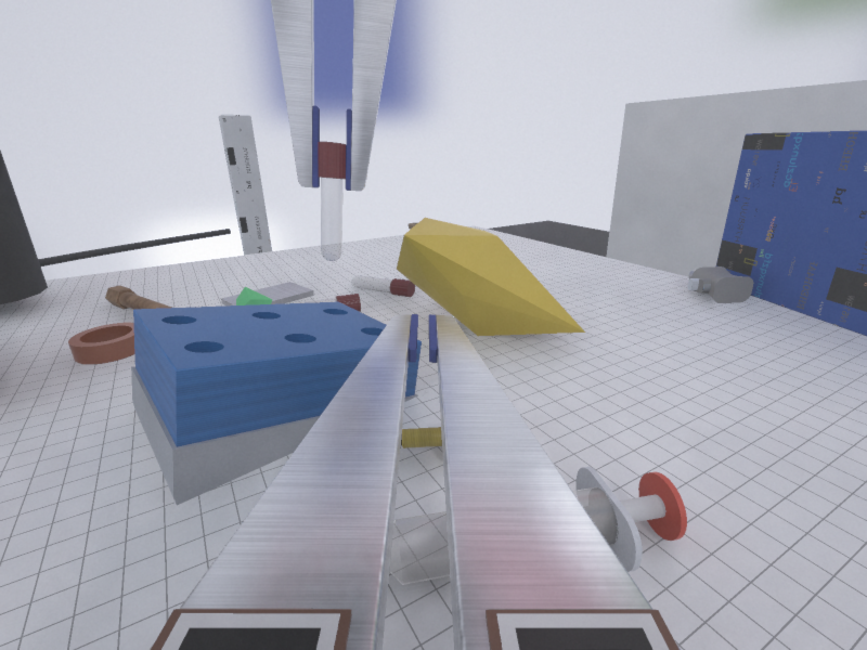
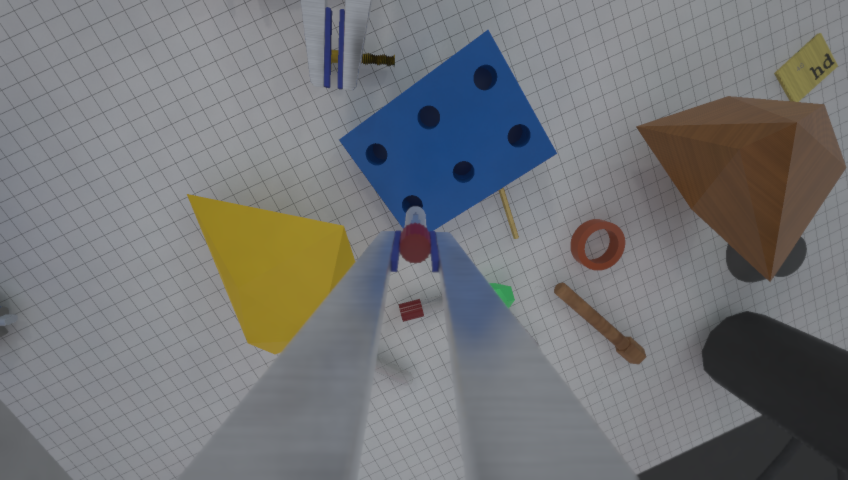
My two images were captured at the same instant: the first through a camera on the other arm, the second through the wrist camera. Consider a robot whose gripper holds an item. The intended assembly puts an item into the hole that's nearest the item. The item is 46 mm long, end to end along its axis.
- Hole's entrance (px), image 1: (335, 311)
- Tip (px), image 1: (331, 261)
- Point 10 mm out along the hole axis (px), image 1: (337, 289)
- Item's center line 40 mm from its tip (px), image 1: (332, 159)
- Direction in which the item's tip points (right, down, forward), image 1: [-0.07, 0.96, 0.28]
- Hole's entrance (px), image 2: (412, 205)
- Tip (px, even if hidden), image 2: (415, 213)
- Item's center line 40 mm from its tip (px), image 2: (415, 242)
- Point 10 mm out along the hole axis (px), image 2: (410, 210)
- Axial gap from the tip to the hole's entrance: 22.1 mm
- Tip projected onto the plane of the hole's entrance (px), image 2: (418, 201)
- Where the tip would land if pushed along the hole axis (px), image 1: (327, 312)

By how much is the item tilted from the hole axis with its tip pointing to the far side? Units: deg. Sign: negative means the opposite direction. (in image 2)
3

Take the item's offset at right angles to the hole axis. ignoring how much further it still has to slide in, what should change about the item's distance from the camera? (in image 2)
make it farther

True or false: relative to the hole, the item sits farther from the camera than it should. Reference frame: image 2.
False

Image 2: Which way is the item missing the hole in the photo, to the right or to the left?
It's missing it to the right.

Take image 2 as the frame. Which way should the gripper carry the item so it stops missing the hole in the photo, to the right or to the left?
It should carry it to the left.

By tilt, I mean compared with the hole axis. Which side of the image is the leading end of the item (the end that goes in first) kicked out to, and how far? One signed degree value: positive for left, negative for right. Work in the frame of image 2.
3°

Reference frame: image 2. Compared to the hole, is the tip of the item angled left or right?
Left.

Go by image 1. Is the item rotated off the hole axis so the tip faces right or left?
Right
